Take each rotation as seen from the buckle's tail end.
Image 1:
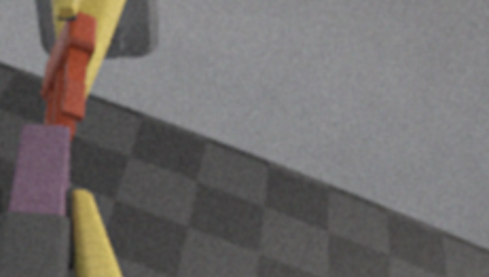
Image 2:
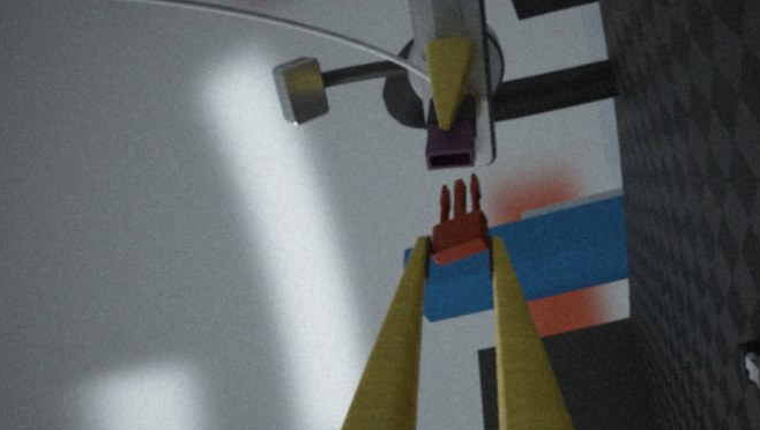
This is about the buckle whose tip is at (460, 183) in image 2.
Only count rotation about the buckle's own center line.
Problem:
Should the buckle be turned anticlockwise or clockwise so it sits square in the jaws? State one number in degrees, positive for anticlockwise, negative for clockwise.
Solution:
-27

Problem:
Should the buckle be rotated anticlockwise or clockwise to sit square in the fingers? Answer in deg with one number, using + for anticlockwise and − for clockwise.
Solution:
-27
